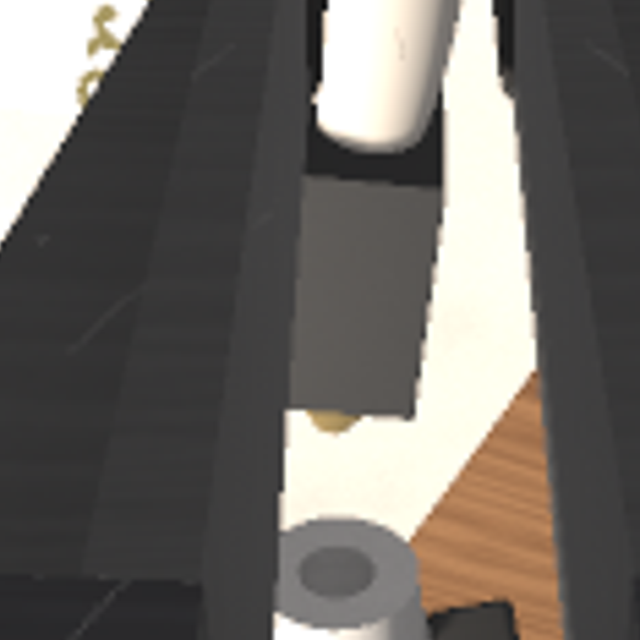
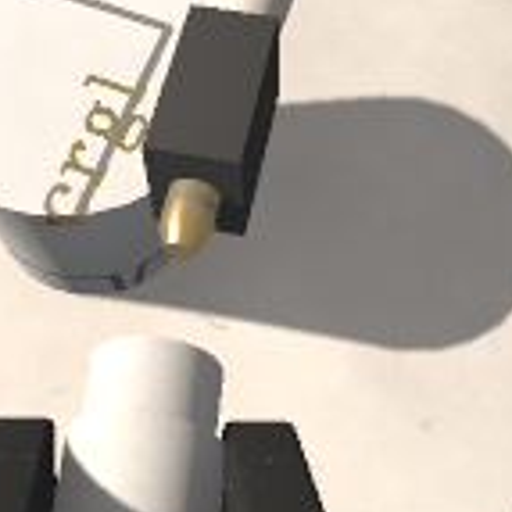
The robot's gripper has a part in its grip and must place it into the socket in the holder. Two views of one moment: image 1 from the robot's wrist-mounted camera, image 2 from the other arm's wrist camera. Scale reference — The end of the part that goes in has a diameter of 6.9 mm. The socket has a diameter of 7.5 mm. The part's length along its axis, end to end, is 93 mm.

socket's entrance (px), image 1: (336, 571)
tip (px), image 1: (332, 419)
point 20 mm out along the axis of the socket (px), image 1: (329, 421)
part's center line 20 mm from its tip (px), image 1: (353, 254)
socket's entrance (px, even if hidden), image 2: (157, 366)
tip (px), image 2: (178, 251)
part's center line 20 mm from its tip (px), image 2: (214, 127)
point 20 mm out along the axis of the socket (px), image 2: (177, 227)
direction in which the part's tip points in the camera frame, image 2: [-0.25, 0.91, -0.33]
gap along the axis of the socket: 18.1 mm
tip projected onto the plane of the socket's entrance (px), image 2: (160, 376)
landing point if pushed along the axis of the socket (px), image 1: (339, 553)
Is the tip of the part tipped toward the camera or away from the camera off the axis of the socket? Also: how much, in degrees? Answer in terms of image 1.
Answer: away, 2.2°
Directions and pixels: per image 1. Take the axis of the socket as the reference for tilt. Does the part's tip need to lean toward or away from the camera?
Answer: It needs to lean toward the camera.
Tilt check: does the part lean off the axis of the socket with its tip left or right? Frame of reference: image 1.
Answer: left
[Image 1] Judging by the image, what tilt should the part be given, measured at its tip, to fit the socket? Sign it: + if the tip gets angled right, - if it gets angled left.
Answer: 7.2°
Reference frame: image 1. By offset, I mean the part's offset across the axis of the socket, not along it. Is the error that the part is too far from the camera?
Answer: Yes
